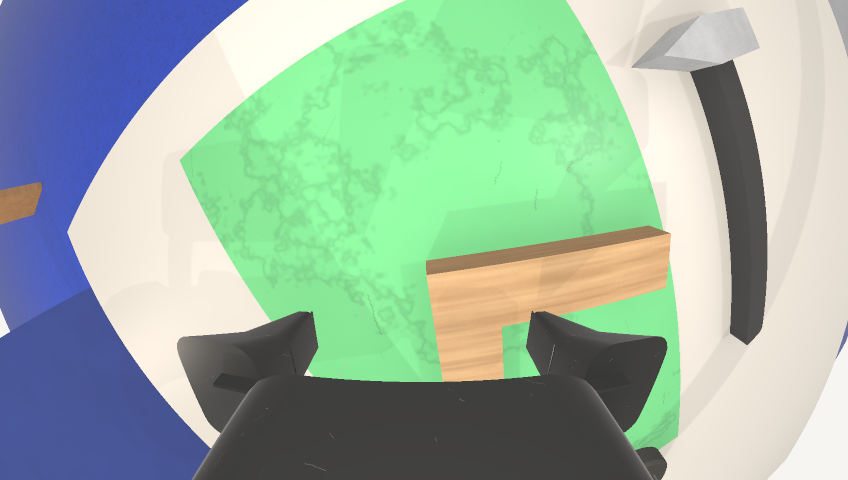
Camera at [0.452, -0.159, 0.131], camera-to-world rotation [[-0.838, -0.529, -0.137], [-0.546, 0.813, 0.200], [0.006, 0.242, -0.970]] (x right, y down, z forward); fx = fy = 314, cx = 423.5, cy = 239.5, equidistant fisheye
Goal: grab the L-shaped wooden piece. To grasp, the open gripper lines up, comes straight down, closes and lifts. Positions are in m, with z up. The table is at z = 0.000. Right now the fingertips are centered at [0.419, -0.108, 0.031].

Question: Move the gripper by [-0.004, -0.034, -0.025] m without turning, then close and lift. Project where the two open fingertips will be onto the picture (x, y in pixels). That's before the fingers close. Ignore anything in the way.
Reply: [377, 246] and [563, 246]

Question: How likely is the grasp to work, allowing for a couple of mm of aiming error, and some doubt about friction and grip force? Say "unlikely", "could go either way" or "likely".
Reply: unlikely

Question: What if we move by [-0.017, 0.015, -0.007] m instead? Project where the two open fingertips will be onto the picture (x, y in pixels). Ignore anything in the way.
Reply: [340, 365] and [529, 363]

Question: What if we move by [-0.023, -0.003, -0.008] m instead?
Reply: [374, 344] and [564, 338]

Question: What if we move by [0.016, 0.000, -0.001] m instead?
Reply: [282, 307] and [497, 310]
